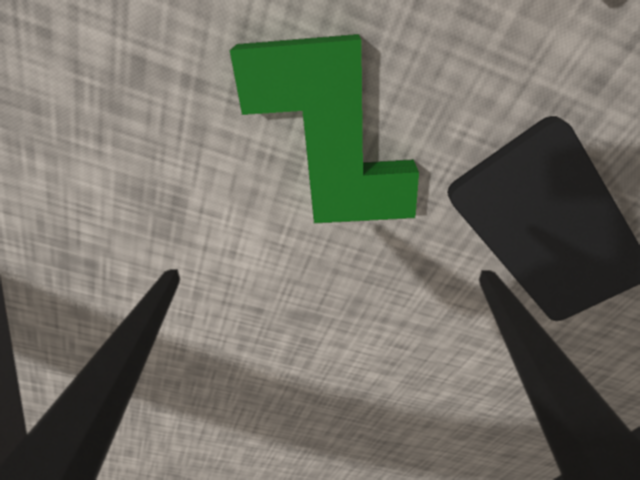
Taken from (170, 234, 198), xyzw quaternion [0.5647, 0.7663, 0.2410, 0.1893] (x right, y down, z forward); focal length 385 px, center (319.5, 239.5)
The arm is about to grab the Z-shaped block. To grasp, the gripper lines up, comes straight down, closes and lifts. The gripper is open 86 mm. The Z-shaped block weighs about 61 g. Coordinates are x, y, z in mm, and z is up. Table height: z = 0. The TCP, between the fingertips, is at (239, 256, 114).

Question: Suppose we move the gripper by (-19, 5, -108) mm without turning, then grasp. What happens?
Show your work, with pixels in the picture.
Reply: Open fingertips: (262, 103) and (439, 102)
Their height above the table: 7 mm
Way in: a finger hits the Z-shaped block at (260, 113).
Answer: A finger hits the Z-shaped block on the way in.
